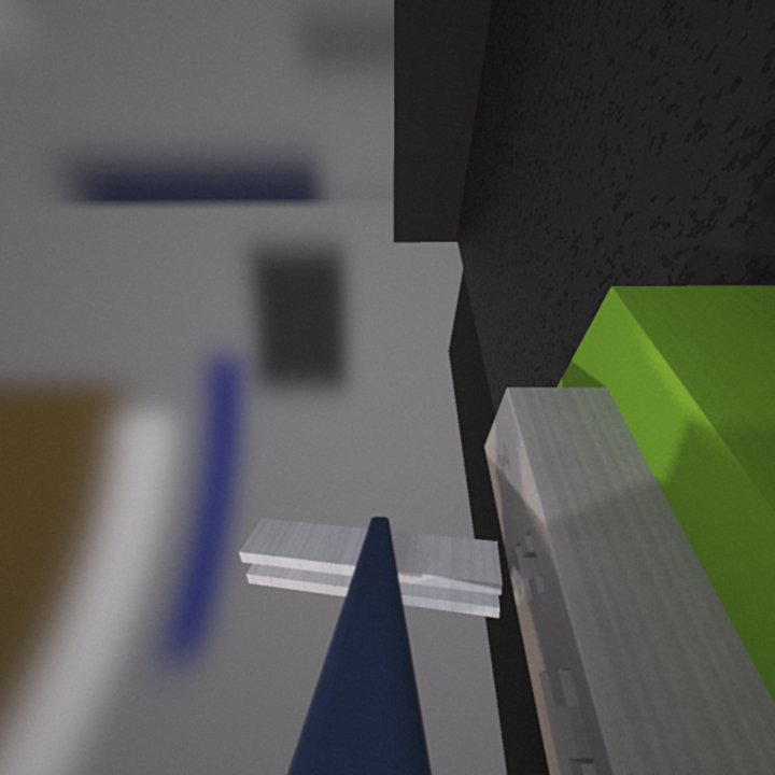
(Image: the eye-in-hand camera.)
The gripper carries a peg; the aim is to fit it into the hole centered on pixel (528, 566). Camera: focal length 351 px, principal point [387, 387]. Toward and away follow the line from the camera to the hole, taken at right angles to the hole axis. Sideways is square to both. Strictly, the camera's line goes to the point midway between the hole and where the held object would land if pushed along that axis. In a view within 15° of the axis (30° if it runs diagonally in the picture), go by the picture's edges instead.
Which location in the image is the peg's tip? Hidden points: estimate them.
[497, 578]
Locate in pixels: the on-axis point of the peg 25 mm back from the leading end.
[404, 567]
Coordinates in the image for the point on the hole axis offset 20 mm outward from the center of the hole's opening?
[445, 565]
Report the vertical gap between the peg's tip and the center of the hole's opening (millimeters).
4.9
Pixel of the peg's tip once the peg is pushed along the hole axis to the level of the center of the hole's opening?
[516, 578]
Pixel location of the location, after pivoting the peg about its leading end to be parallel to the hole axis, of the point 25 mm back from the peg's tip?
[403, 577]
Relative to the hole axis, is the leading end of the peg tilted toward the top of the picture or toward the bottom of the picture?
down
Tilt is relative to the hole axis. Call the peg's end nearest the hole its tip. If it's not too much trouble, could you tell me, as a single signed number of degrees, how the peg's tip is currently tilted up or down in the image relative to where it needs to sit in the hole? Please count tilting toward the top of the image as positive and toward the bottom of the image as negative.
-5.7°
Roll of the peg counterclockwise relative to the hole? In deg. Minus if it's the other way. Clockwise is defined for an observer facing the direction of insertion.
24.5
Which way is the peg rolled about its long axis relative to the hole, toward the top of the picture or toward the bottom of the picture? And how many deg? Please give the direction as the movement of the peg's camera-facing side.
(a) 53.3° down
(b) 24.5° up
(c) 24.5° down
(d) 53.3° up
b
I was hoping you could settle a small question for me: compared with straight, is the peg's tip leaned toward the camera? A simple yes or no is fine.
Yes
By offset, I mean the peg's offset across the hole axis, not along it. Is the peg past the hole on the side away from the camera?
Yes
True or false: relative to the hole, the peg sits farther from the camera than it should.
True
